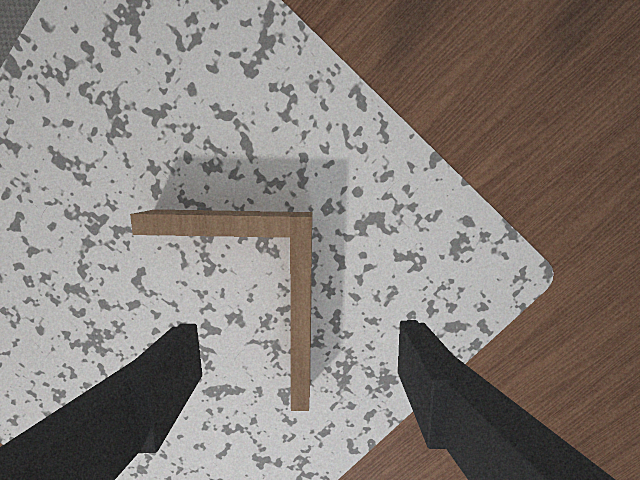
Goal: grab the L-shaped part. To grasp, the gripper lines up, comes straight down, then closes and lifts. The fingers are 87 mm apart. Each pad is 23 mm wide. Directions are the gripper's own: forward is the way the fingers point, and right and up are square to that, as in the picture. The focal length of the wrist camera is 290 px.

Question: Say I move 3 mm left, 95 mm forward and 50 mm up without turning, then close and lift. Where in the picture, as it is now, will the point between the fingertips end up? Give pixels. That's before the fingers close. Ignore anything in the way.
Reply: (302, 211)

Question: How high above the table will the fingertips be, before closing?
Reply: 16 mm

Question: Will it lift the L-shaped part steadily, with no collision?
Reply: No

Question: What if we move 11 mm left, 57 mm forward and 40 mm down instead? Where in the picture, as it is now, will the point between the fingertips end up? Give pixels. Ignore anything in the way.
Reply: (290, 352)

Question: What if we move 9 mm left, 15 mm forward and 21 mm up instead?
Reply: (280, 290)
